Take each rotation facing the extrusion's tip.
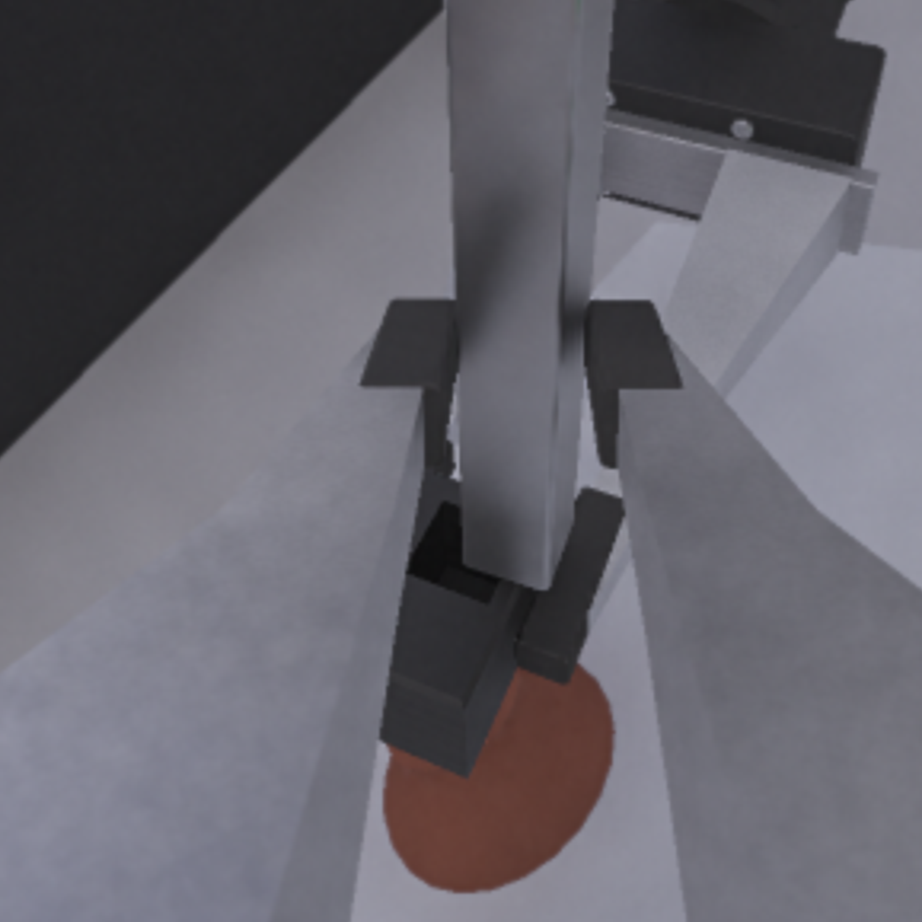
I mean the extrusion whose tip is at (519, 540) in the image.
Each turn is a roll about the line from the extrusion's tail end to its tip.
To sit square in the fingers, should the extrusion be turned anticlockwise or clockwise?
clockwise
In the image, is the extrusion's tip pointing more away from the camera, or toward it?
away
